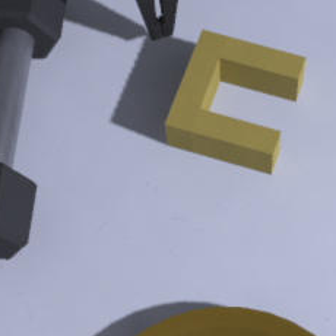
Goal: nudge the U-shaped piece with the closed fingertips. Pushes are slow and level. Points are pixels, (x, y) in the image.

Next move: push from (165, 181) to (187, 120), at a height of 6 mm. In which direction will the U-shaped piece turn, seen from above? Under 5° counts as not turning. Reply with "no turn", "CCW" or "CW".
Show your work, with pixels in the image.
In the image, it goes mostly up.
The center of mass is at (228, 99). Projected to the push's height, it's at (228, 105).
The push's line passes left of the center of mass.
Pushing up, left of the center of mass, turns it clockwise.
Answer: CW
